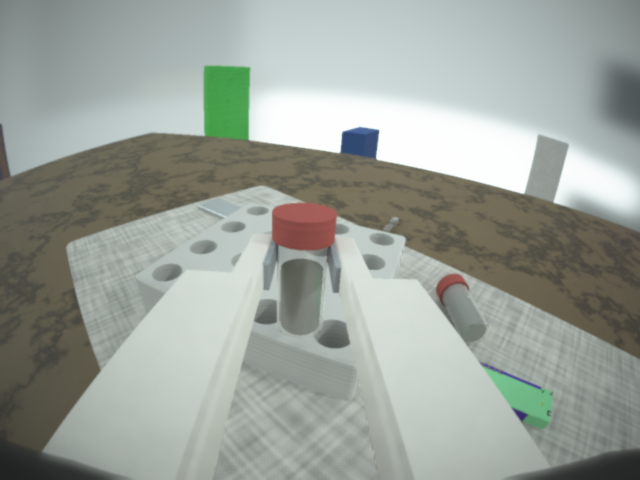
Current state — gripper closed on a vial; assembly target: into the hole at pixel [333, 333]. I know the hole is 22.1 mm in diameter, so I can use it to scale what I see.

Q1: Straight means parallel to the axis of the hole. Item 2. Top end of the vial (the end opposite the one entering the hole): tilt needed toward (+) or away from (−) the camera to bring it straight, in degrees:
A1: 5°
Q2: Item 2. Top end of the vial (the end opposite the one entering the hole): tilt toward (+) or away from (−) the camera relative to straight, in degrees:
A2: -5°
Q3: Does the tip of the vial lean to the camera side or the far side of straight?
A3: It leans to the camera side, by 5°.
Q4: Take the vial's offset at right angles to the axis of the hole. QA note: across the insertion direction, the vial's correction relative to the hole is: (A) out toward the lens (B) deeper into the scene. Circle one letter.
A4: B
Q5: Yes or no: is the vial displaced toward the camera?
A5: Yes
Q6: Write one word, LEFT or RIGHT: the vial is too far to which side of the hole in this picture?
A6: LEFT
